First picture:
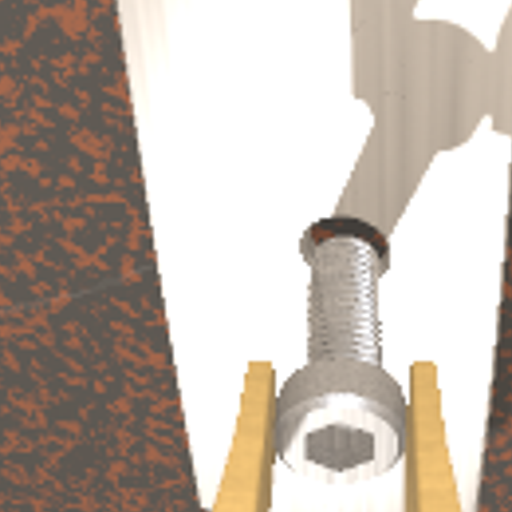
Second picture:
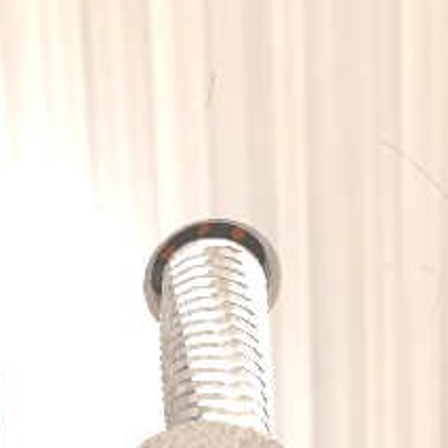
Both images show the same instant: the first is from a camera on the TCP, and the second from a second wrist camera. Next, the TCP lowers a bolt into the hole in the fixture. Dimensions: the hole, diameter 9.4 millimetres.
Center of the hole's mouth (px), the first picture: [345, 251]
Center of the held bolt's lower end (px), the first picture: [344, 262]
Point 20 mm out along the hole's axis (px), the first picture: [307, 385]
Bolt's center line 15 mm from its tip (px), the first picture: [342, 352]
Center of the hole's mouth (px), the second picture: [212, 281]
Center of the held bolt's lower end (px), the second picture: [213, 278]
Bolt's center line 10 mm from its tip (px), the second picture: [213, 367]
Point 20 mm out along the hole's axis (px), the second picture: [266, 447]
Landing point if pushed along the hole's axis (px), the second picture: [211, 272]
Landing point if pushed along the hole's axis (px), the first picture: [346, 256]

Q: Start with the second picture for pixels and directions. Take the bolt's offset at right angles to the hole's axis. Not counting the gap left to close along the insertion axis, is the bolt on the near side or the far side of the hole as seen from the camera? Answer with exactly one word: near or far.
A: near

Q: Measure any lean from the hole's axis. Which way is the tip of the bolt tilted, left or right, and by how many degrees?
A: Right, 11 degrees

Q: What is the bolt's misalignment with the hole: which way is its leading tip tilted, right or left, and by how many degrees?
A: Right, 11 degrees

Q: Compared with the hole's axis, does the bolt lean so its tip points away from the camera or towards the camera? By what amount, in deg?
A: 3 degrees towards

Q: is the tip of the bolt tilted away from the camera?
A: no

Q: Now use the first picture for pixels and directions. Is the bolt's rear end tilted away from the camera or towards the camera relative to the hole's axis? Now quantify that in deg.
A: 8 degrees towards

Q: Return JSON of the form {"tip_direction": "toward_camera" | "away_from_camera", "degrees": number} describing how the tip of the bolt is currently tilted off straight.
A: {"tip_direction": "away_from_camera", "degrees": 8}
